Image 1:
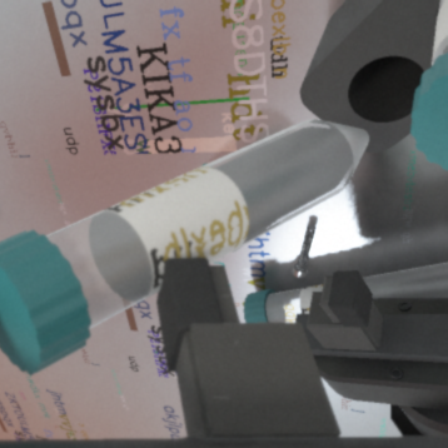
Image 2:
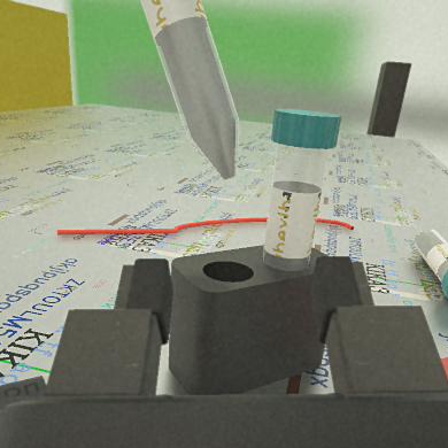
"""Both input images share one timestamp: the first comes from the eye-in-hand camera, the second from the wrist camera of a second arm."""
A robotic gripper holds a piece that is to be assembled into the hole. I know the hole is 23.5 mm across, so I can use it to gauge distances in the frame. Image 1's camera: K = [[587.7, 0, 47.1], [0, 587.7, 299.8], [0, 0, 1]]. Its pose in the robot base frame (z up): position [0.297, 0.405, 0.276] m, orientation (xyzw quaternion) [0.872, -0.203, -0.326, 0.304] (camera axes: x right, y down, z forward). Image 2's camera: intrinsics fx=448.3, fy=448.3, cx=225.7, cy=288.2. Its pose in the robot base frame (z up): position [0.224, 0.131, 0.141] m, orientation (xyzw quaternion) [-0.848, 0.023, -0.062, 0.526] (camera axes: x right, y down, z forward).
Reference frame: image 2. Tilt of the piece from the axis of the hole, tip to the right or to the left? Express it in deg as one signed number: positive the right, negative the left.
+23.9

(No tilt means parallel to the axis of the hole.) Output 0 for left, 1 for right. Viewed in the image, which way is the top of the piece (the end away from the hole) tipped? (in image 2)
0

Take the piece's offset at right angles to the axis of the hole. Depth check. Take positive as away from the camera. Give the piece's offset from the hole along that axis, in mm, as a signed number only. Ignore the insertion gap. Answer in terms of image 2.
+5.1

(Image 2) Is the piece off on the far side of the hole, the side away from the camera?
Yes

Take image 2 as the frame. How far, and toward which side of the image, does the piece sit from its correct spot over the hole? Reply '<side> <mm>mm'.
left 2.7mm

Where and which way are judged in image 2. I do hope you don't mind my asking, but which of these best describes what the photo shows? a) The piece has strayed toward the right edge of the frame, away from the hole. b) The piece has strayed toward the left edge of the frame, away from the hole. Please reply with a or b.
b

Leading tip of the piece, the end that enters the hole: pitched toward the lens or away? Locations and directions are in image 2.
Toward the lens

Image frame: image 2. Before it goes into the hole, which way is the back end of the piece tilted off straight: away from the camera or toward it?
The back end is tilted 16.3° away from the camera.
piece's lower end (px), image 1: (359, 138)
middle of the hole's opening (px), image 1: (386, 90)
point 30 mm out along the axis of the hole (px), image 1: (377, 134)
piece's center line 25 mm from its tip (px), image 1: (305, 165)
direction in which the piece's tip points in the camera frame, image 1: [0.82, -0.41, 0.40]
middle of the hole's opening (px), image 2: (228, 271)
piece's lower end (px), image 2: (230, 179)
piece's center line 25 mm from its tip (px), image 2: (210, 121)
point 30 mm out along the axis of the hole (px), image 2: (234, 206)
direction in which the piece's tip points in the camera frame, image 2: [0.32, 0.93, 0.16]
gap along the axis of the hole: 40.2 mm
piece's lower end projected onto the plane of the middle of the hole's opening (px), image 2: (222, 266)
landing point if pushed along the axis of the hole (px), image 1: (374, 78)
